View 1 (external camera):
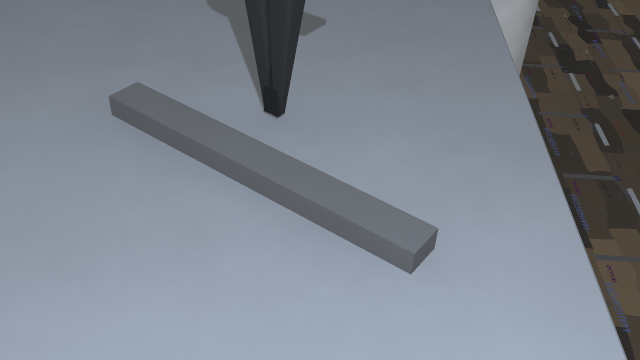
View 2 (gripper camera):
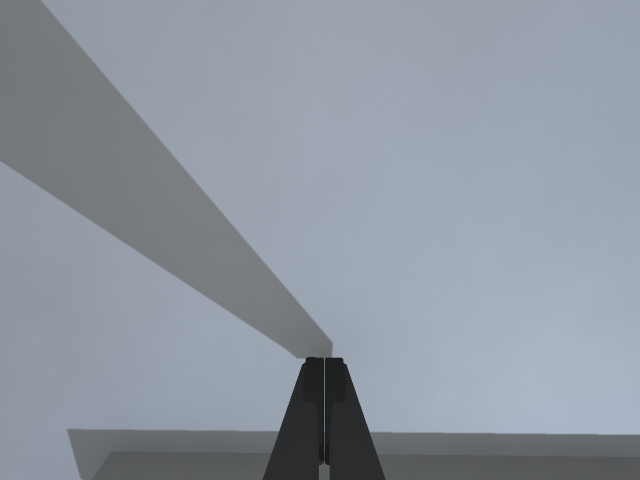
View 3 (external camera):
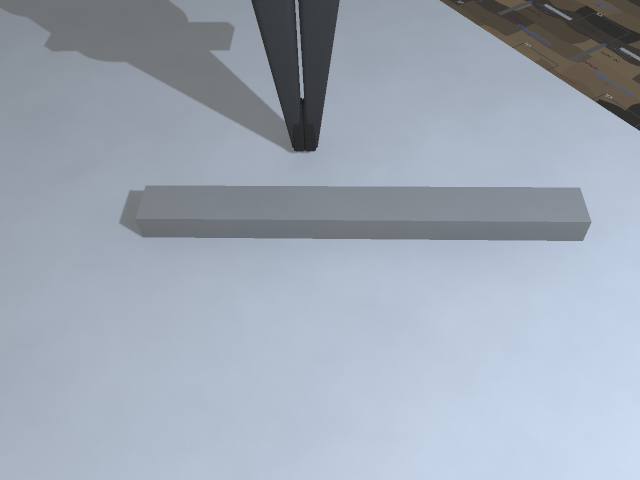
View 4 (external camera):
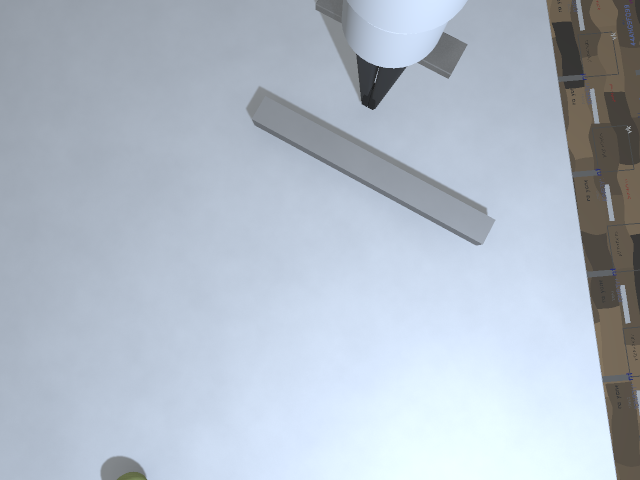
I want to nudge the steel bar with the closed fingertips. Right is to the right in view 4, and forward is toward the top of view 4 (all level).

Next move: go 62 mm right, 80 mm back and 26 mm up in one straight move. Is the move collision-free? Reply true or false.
true
